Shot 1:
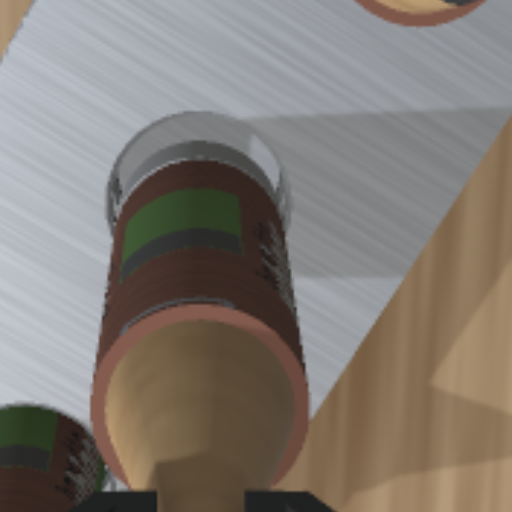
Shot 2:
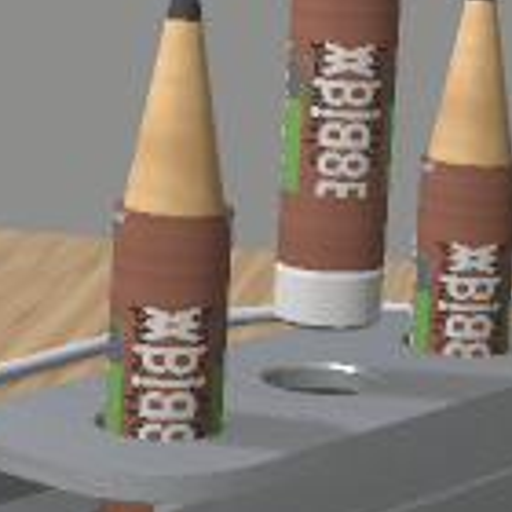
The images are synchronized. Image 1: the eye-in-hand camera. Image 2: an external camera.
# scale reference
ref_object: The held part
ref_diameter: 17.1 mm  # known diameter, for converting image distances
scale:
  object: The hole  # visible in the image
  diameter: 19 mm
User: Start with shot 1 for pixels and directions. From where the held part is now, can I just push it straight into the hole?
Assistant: Yes. It's lined up and straight, so push it straight in.
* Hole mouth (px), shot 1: [198, 204]
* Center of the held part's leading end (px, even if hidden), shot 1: [199, 221]
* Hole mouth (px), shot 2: [322, 378]
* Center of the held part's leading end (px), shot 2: [326, 320]
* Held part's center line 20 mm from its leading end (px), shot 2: [334, 196]
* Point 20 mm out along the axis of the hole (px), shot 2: [330, 255]
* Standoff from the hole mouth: 9 mm
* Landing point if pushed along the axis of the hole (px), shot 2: [323, 377]
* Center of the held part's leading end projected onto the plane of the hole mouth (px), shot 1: [199, 199]

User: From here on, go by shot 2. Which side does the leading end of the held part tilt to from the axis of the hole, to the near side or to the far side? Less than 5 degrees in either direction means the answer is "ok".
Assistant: ok
